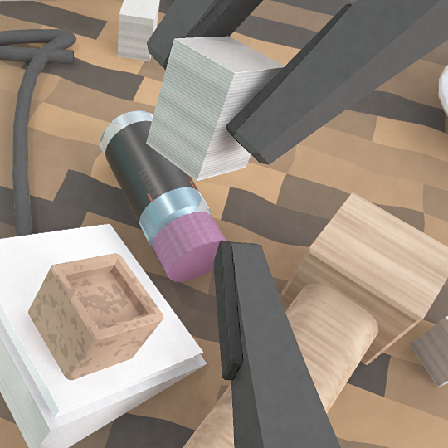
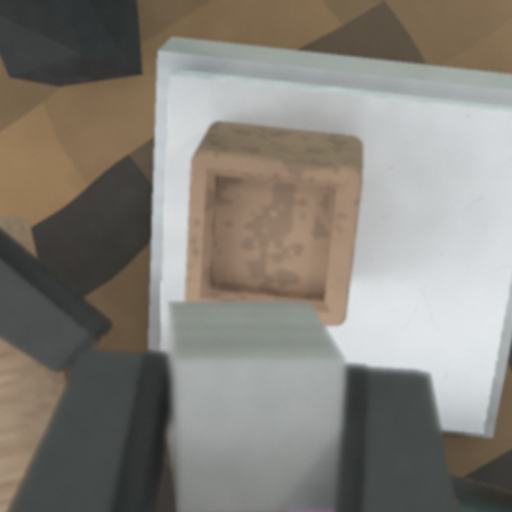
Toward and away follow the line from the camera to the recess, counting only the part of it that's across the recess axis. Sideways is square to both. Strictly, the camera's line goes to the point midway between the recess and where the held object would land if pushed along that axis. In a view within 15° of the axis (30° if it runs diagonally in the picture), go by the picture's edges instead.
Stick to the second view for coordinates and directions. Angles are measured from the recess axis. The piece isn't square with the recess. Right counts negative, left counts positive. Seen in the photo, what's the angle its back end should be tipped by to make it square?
9°
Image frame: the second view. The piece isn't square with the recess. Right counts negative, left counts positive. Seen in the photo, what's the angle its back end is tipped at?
-9°
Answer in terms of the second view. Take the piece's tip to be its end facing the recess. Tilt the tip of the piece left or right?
Right
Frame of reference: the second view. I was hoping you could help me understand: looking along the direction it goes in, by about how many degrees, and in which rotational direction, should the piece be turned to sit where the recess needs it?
3° clockwise
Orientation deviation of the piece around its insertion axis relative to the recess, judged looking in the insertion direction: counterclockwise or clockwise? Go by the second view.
counterclockwise
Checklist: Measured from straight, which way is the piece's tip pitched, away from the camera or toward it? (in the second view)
The tip is pitched 9° away from the camera.
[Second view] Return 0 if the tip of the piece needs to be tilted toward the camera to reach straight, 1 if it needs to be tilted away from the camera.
0
